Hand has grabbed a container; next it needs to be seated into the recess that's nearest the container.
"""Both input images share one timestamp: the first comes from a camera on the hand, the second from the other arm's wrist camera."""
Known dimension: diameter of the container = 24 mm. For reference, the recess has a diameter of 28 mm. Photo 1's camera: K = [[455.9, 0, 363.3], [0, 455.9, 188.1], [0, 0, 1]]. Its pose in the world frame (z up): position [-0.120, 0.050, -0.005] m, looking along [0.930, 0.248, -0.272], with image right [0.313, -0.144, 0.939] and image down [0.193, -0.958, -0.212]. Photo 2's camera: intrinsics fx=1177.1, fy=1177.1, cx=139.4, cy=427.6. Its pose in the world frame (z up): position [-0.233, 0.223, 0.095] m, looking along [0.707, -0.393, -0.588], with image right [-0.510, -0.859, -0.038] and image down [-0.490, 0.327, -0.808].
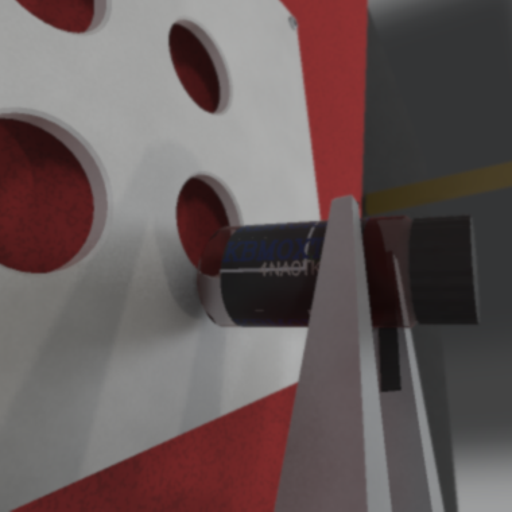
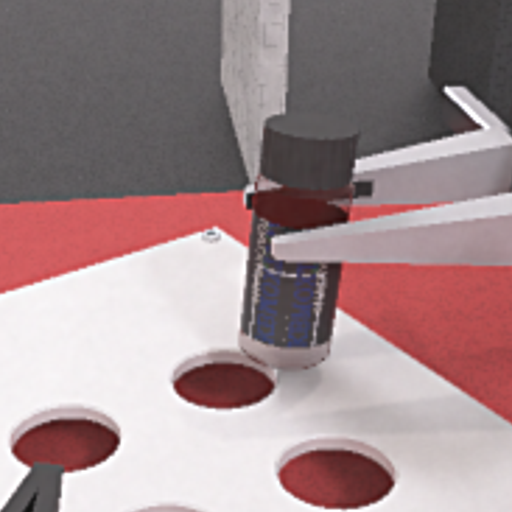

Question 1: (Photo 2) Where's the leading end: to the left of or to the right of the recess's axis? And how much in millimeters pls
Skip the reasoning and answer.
15.5 mm right

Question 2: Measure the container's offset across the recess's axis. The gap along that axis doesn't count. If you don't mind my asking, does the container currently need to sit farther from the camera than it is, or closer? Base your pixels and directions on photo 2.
closer

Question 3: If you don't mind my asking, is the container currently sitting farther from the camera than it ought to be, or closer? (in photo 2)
farther

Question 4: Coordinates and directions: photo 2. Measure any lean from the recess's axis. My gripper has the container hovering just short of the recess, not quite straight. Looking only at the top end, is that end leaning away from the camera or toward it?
Away from the camera.

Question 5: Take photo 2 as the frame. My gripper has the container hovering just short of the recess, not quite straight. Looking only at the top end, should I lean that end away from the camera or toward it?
Toward the camera.
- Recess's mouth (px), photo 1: (214, 224)
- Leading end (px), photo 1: (221, 275)
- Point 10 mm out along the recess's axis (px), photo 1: (246, 217)
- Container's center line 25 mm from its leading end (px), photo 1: (317, 273)
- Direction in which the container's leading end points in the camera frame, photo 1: [-0.96, 0.08, 0.26]
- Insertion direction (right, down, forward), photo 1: [-0.94, 0.21, 0.27]
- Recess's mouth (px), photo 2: (223, 377)
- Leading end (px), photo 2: (283, 353)
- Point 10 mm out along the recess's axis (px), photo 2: (223, 345)
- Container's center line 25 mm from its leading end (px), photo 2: (294, 264)
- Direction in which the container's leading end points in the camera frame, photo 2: [-0.05, 0.86, 0.50]
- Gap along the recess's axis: 5.6 mm
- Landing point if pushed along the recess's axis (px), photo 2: (282, 370)
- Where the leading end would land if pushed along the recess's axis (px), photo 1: (202, 279)
